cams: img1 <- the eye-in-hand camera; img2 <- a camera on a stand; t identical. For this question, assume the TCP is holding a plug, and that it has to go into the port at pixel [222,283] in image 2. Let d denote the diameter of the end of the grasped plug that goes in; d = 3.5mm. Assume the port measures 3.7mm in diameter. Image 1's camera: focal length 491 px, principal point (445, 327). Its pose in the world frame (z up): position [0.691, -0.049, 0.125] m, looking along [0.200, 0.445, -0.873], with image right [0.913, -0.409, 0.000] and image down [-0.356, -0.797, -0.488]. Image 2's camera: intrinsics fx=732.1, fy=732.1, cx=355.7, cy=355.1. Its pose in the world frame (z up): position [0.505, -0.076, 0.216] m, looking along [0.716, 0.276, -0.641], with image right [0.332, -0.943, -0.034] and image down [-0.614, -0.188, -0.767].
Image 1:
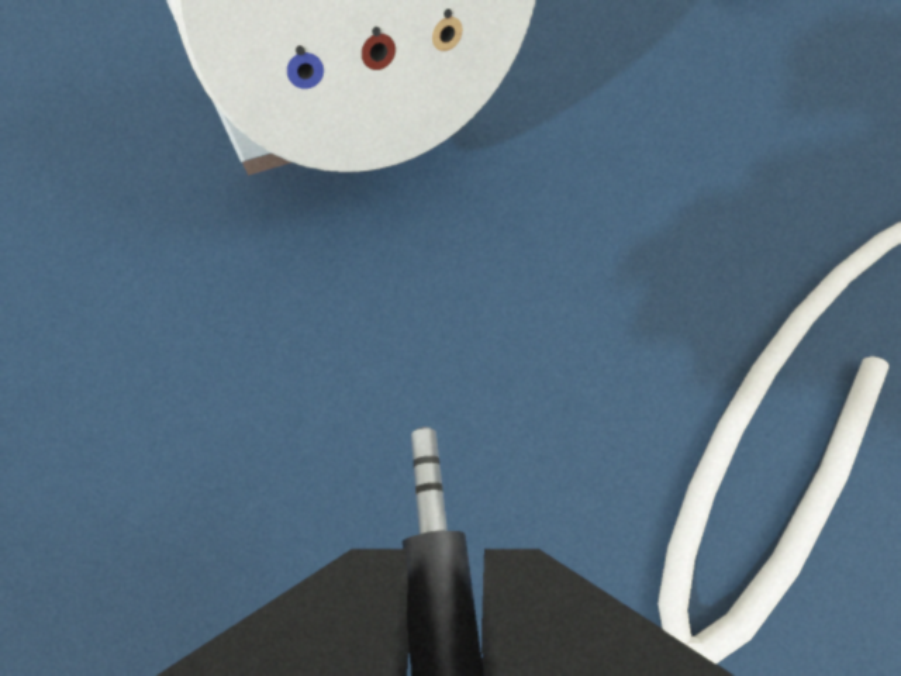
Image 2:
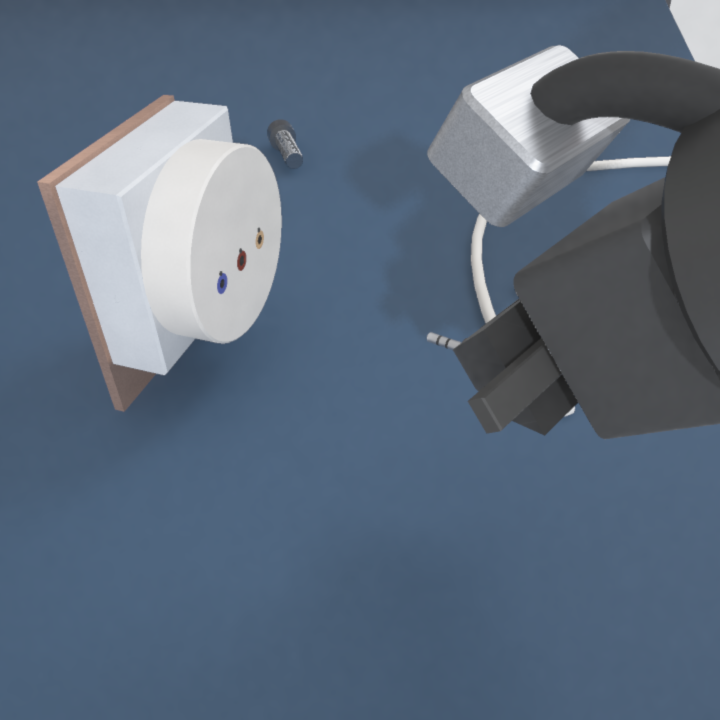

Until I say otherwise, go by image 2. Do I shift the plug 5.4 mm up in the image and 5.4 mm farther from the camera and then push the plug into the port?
No. Tilt the plug's rear end 7° up in the image and 16° farther from the camera, pivoting on its tip. Then make that move, and slide it straight in.
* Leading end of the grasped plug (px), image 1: (423, 430)
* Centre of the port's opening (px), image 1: (305, 71)
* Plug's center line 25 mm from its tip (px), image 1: (444, 644)
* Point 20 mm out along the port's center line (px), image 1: (334, 128)
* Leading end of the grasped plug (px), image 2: (428, 336)
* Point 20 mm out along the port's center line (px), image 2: (270, 292)
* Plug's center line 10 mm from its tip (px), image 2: (453, 345)
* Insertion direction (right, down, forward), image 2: [-0.94, -0.19, 0.28]
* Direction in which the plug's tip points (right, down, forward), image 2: [-0.80, -0.30, 0.52]
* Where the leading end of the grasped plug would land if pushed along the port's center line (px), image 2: (213, 296)
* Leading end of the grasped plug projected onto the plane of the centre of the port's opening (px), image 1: (271, 83)
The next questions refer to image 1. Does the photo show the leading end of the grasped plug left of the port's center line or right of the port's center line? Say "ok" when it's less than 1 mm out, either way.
Left
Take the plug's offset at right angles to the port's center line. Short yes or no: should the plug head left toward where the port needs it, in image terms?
No
